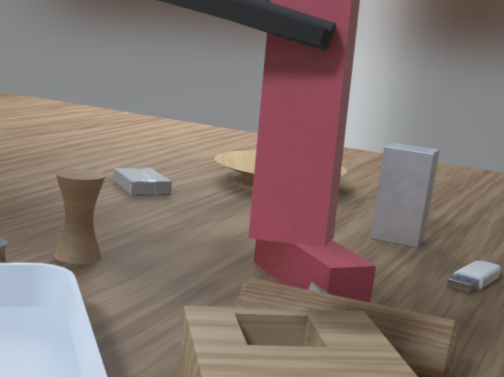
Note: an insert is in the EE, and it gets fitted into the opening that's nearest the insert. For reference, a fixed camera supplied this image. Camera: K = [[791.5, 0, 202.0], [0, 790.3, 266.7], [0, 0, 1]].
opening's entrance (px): x=279, y=329
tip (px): x=292, y=238
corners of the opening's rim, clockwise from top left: x=234, y=313, x=307, y=315, x=327, y=346, x=247, y=344
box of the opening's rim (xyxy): [234, 313, 327, 346]
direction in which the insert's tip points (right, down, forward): [-0.08, 0.98, 0.19]
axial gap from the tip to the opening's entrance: 33.1 mm
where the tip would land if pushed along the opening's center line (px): x=280, y=336
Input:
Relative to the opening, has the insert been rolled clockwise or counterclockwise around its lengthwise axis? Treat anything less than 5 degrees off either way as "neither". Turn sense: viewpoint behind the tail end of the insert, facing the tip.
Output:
clockwise
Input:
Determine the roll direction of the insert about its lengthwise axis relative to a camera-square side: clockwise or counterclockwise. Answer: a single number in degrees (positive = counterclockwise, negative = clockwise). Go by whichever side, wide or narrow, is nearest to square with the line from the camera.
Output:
-9
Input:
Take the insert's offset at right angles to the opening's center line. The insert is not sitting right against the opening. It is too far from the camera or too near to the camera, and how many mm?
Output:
Too near to the camera, by 5.7 mm.
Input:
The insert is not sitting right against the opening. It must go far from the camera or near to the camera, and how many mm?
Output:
Far from the camera, by 5.7 mm.
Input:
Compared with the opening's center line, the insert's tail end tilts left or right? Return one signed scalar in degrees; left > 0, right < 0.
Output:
1
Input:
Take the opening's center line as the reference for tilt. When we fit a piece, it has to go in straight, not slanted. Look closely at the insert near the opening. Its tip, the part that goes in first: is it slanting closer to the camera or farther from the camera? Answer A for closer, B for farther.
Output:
A
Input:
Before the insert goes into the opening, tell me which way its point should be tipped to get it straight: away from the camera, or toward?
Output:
Away
